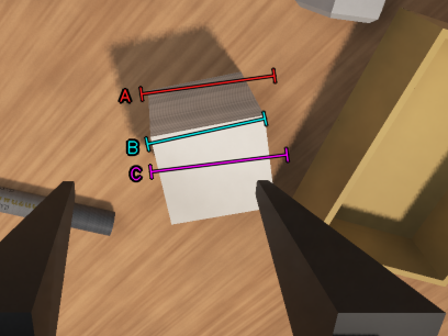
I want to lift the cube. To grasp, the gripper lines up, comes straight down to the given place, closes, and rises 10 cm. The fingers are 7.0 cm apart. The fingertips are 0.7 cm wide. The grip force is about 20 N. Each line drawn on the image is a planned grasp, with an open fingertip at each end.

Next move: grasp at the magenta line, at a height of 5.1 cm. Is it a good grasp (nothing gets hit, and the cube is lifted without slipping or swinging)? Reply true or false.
true
